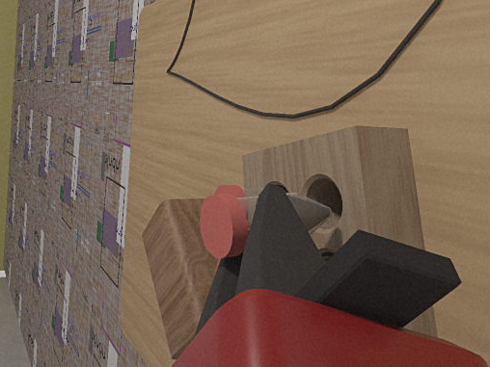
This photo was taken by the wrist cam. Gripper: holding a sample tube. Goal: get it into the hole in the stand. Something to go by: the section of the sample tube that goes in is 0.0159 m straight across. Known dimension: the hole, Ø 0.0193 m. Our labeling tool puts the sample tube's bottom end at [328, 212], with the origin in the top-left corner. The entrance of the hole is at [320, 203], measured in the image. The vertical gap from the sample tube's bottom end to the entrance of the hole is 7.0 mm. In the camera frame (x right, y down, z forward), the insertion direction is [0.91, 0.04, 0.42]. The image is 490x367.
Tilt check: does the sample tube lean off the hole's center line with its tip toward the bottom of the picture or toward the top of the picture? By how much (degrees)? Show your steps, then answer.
Tip at [328, 212]
30 mm back along its center line: [257, 221]
If it were straight, that would be at [256, 215]
The difference has a component of 5.7 px toward the bottom of the picture
At about 3.18 px/mm, that's 5.7 / 3.18 = 1.8 mm
Its back end leans asin(1.8 / 30) = 3° that way, so its tip points toward the top of the picture
Final answer: Up, 3 degrees
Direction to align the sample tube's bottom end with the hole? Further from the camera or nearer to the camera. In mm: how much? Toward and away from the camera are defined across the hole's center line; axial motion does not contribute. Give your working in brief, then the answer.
Tip at [328, 212], hole at [320, 203]
Gap along the axis ≈ 7.0 mm
Pushed straight in, it lands at [343, 211]
Its miss has a component of 22.0 px nearer to the camera
Scale that way ≈ 1.99 px/mm
Offset = 22.0 / 1.99 = 11.1 mm
Final answer: Further, 11.1 mm
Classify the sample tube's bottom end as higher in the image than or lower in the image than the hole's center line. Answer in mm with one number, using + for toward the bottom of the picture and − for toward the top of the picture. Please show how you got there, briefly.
Tip at [328, 212], hole at [320, 203]
Gap along the axis ≈ 7.0 mm
Pushed straight in, it lands at [343, 211]
Its miss has a component of 9.2 px toward the bottom of the picture
Scale that way ≈ 2.79 px/mm
Offset = 9.2 / 2.79 = 3.3 mm
Final answer: +3.3
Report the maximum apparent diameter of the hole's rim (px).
52 px
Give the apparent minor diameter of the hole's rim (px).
36 px
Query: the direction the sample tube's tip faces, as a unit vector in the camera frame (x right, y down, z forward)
[0.90, -0.02, 0.44]
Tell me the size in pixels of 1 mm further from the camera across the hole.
1.9
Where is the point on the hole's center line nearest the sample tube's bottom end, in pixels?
[305, 204]
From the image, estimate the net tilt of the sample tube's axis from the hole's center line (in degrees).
3 degrees
